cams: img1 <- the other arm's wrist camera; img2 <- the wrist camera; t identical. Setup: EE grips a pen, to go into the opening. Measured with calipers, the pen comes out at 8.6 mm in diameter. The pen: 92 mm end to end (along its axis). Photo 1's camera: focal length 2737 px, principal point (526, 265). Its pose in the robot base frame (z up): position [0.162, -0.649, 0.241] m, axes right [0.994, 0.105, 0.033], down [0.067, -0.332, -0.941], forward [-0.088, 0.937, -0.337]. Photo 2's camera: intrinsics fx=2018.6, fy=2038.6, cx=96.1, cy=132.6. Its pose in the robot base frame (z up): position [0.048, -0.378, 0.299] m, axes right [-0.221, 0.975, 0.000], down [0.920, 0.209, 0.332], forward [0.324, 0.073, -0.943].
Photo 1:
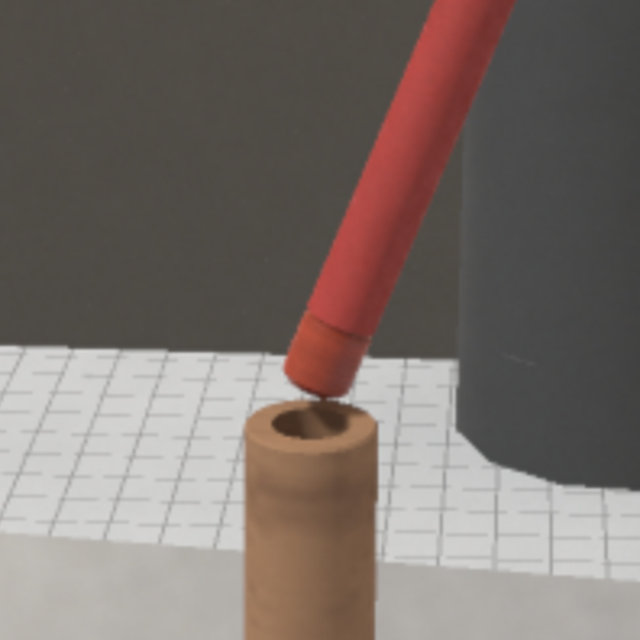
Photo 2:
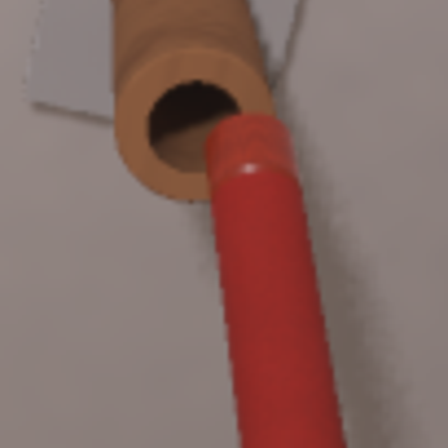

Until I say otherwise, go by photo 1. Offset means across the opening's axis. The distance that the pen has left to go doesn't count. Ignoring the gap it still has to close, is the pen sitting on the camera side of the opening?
No
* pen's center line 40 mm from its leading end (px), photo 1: (440, 84)
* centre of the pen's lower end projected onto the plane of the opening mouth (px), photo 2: (246, 131)
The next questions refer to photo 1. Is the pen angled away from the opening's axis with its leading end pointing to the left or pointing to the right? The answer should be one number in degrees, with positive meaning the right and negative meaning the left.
-21
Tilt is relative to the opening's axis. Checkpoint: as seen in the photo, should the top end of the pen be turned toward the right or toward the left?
left
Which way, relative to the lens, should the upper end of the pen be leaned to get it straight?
Toward the lens
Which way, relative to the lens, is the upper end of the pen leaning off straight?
Away from the lens
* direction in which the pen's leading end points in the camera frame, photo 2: [-0.04, -0.65, 0.76]
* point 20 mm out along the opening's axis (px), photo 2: (206, 203)
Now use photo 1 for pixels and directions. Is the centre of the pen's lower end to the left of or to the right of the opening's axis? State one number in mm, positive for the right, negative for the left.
0
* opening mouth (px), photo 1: (311, 423)
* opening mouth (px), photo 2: (195, 127)
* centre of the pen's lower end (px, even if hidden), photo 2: (247, 140)
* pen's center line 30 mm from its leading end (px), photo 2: (282, 374)
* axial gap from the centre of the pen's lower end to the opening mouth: 3 mm
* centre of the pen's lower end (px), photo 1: (312, 386)
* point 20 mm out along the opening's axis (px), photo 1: (312, 264)
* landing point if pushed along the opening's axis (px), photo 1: (312, 407)
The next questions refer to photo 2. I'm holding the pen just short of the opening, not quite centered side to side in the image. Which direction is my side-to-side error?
Rightward.
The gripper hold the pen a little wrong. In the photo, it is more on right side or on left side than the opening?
Right side
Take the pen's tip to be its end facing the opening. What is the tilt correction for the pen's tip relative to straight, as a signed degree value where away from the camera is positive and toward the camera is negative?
+22°
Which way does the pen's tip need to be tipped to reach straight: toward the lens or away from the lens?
Away from the lens, by 22°.
